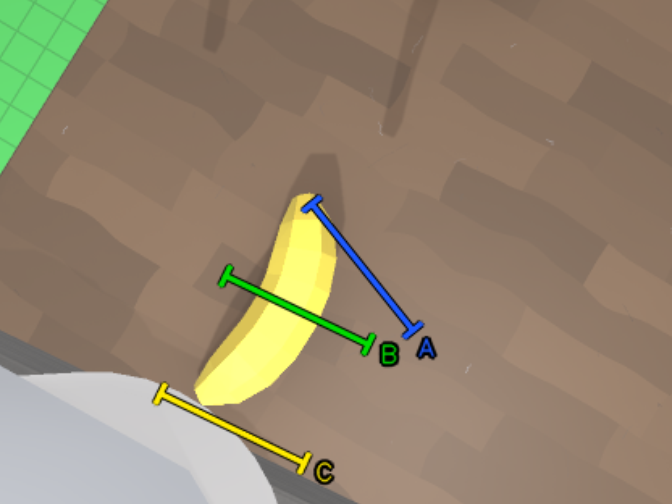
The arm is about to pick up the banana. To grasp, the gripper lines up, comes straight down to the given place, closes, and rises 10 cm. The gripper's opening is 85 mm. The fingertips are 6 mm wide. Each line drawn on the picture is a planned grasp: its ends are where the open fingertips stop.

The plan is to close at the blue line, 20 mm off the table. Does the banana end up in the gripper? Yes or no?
No
